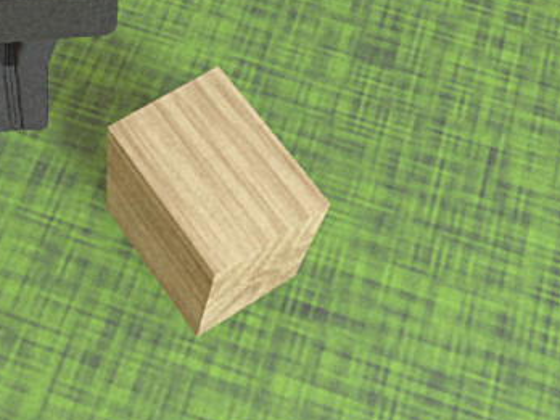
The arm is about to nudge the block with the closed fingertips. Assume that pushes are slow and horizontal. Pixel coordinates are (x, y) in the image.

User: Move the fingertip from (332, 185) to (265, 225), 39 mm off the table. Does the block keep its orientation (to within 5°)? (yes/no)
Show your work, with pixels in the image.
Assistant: In the image, it goes mostly left.
The center of mass is at (207, 206). Projected to the push's height, it's at (208, 200).
The push's line passes below the center of mass.
Pushing left, below the center of mass, turns it clockwise.
Answer: no
